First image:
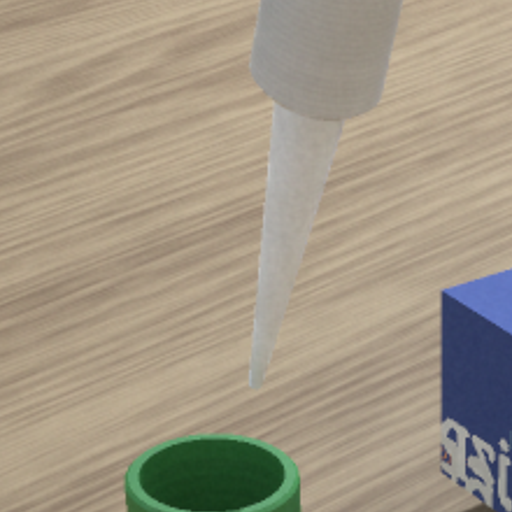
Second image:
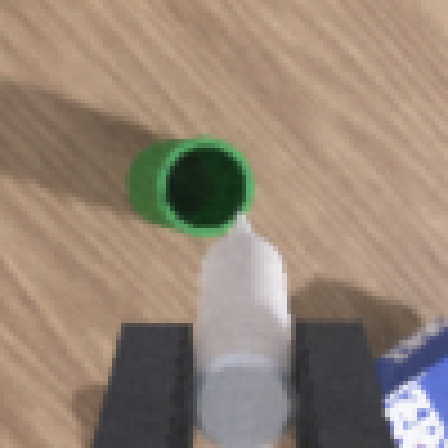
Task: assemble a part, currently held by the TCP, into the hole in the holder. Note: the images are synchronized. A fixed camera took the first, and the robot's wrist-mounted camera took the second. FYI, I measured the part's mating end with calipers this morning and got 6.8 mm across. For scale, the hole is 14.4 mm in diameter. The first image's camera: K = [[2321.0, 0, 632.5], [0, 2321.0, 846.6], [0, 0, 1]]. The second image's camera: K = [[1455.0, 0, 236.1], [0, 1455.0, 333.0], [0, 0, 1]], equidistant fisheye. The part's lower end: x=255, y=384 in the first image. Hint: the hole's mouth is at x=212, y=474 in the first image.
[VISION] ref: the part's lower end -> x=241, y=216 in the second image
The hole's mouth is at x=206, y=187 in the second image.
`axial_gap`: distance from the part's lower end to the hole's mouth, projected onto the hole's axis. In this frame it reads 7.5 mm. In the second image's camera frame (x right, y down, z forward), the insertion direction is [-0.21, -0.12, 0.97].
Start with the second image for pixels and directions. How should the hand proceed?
Tilt the part's rear end 11.9 deg to the right and 11.1 deg toward the top of the picture, pivoting on its tip. Move the part 4 mm to the left and 5 mm toward the top of the picture. Then push it straight in.
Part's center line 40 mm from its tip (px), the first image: x=325, y=29
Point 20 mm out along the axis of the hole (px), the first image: x=199, y=288
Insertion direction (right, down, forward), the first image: [-0.06, 0.77, 0.63]
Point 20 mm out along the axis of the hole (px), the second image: x=230, y=189
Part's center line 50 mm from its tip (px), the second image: x=242, y=302
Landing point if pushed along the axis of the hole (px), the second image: x=231, y=214
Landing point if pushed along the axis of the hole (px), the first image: x=258, y=451
